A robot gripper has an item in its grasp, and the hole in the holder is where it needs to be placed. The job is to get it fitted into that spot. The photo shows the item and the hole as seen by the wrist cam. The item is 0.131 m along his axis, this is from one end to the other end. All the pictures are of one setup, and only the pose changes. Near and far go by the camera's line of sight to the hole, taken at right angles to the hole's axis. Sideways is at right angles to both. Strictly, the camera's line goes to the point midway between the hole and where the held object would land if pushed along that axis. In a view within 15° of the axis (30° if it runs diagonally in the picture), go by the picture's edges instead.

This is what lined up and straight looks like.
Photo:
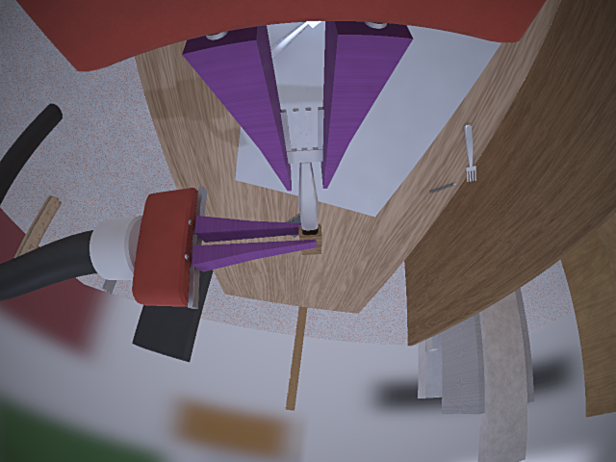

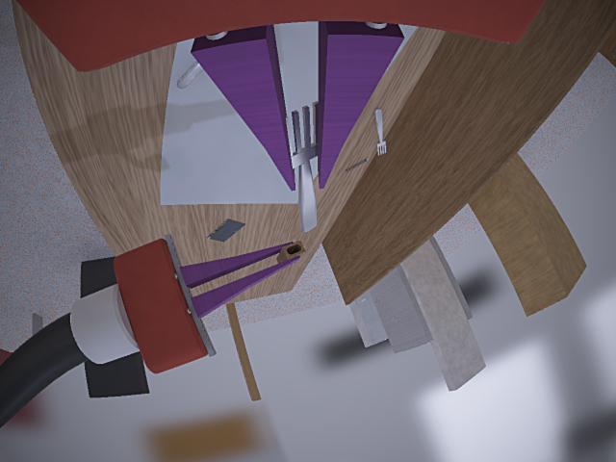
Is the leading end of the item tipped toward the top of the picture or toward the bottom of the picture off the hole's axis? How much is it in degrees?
Down, 3°

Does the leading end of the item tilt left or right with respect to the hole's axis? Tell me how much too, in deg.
Right, 15°

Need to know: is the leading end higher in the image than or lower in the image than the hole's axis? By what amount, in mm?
Higher, 8.4 mm

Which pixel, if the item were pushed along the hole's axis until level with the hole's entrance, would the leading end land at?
[300, 241]

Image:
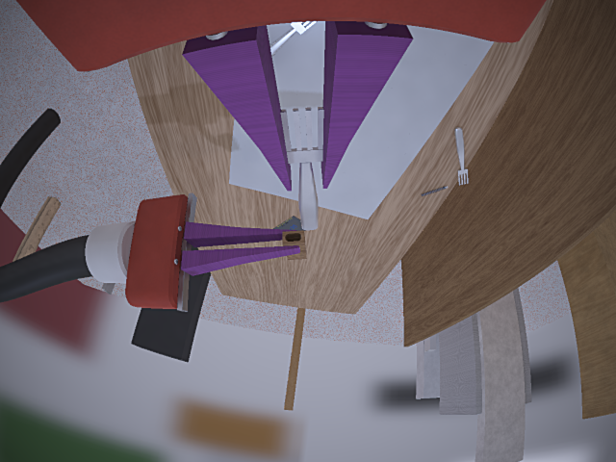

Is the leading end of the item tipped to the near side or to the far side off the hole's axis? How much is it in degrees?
0°

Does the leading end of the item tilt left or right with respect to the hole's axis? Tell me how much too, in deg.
0°

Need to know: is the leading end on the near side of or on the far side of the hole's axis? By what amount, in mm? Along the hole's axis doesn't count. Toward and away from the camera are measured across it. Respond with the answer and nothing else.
Far side, 0.4 mm

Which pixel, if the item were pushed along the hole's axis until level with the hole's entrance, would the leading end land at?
[310, 234]

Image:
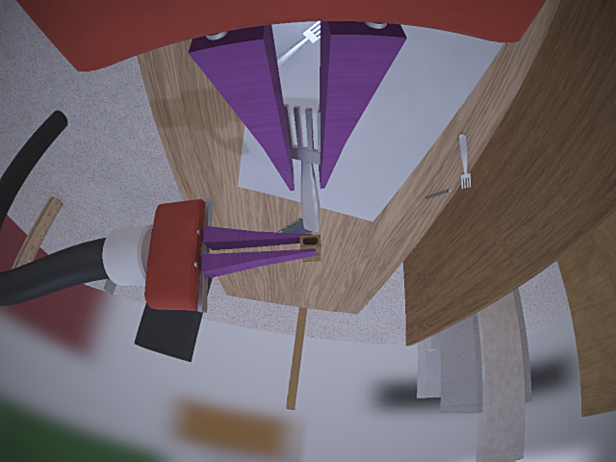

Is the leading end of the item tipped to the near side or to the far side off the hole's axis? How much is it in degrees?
Near side, 1°

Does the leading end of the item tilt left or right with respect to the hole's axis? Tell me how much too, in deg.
Right, 1°

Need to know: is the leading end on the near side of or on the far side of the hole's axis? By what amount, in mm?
Near side, 0.3 mm

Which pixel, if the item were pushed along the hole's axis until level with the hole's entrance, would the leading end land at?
[312, 241]

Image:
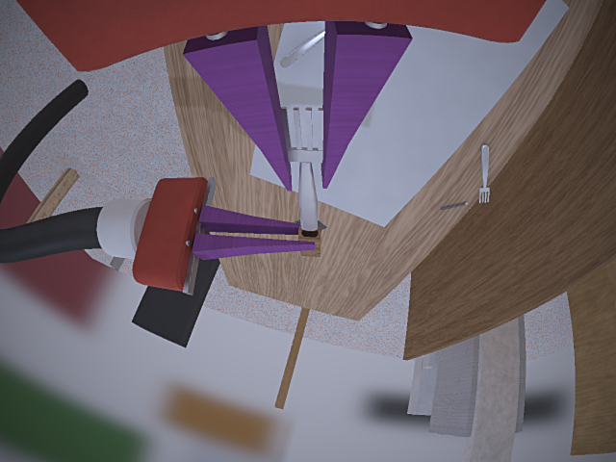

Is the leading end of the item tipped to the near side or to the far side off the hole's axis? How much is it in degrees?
0°

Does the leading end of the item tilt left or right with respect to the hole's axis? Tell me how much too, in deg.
0°

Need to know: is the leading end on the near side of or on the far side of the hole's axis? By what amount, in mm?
Near side, 0.1 mm

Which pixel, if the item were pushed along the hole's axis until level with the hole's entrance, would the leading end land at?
[309, 233]

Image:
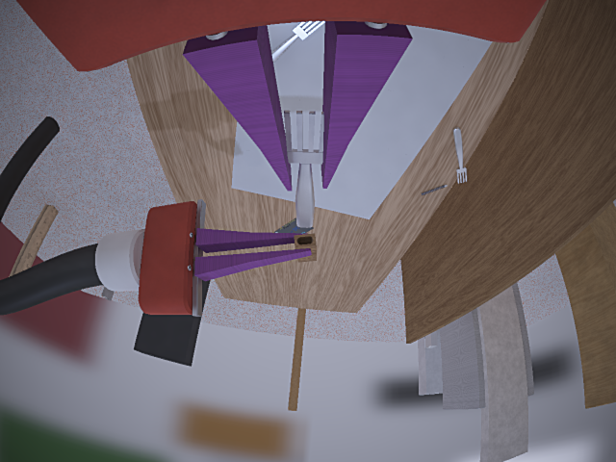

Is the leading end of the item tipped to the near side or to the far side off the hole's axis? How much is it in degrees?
Far side, 2°

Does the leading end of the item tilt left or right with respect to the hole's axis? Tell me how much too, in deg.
Left, 2°

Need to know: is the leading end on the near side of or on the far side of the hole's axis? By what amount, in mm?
Far side, 4.7 mm

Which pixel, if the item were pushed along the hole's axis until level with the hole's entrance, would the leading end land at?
[305, 235]

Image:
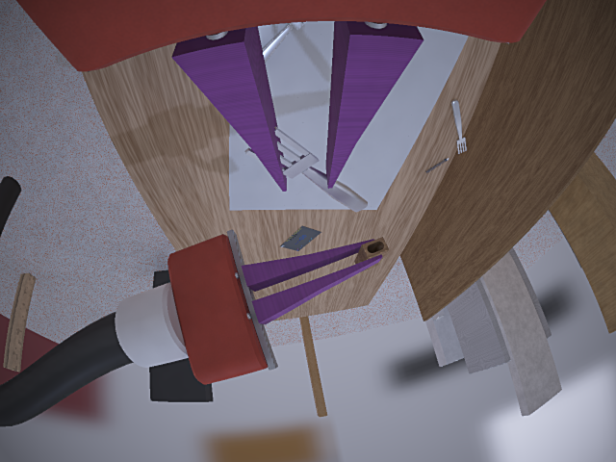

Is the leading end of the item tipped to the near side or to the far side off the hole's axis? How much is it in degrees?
Far side, 24°

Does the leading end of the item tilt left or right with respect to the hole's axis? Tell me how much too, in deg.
Right, 20°

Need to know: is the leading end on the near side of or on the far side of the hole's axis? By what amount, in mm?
Far side, 25.5 mm

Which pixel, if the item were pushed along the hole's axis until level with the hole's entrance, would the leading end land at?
[361, 210]

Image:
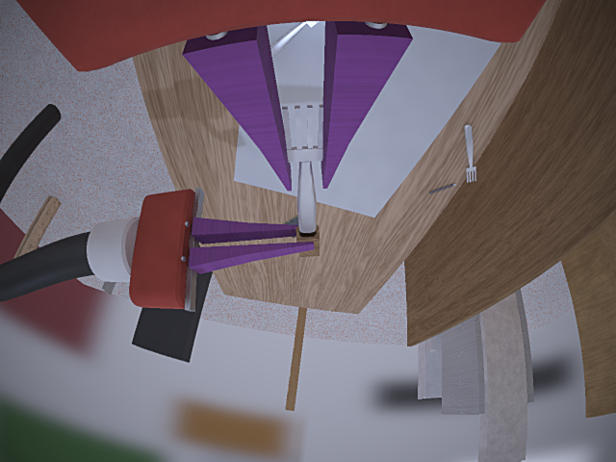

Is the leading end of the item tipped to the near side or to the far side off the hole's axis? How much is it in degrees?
Near side, 2°

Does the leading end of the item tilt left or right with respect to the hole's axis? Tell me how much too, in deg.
Left, 1°

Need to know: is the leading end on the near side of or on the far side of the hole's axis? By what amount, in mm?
Far side, 0.2 mm

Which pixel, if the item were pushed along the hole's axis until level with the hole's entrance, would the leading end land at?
[307, 232]
